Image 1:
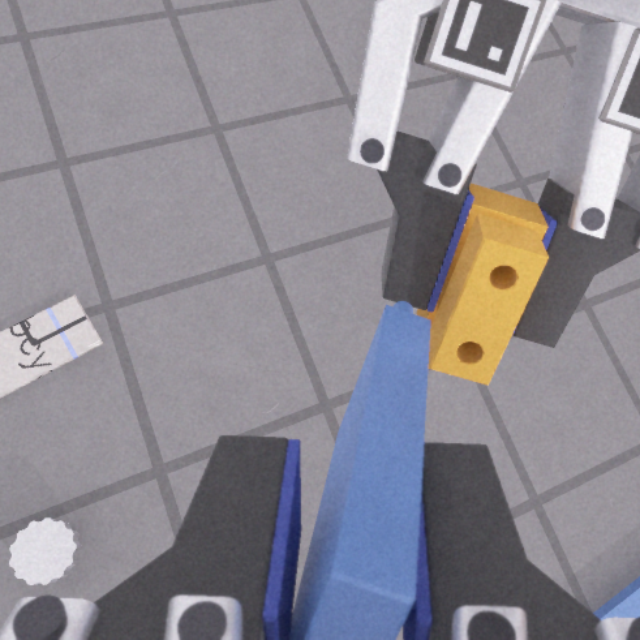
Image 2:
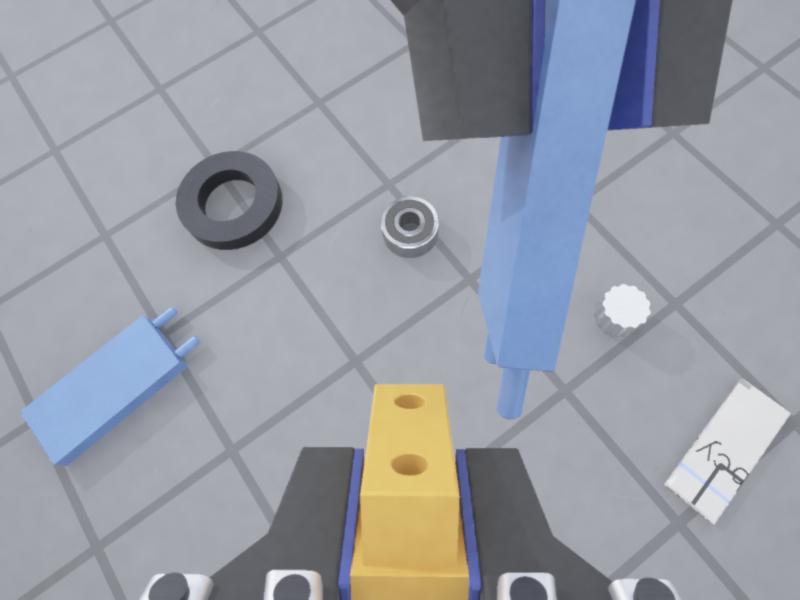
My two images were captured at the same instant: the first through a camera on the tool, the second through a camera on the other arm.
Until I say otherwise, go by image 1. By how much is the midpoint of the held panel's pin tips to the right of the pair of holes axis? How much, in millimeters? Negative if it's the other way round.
-19
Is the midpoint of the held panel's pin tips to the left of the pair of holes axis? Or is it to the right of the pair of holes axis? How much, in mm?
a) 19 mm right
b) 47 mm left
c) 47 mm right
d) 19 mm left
d
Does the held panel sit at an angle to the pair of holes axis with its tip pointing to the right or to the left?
right
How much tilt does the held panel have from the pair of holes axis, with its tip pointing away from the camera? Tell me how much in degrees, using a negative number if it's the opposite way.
5.5
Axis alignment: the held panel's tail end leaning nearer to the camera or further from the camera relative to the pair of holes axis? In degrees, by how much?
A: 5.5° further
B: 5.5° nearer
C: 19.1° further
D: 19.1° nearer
B
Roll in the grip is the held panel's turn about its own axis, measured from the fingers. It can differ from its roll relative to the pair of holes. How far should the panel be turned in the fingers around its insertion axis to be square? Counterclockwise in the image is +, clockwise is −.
16.0°
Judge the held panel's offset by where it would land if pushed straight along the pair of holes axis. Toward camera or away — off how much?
5 mm away from the camera.
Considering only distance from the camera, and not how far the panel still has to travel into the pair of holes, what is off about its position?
It is too far from the camera
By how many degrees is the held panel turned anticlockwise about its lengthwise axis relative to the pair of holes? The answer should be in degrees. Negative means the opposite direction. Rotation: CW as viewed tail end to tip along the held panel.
-0.8
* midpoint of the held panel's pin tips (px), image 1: (387, 347)
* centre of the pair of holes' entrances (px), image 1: (486, 316)
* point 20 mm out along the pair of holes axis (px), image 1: (499, 380)
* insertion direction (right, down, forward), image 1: [0.06, -0.43, 0.90]
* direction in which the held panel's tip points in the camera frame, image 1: [0.12, -0.35, 0.93]
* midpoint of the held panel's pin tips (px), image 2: (500, 385)
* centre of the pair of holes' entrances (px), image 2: (409, 428)
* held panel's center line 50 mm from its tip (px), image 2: (556, 67)
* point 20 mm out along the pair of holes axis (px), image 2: (409, 304)
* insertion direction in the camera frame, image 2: [0.00, 0.95, 0.32]
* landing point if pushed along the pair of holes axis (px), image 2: (500, 392)
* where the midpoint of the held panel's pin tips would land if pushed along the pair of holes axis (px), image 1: (388, 343)
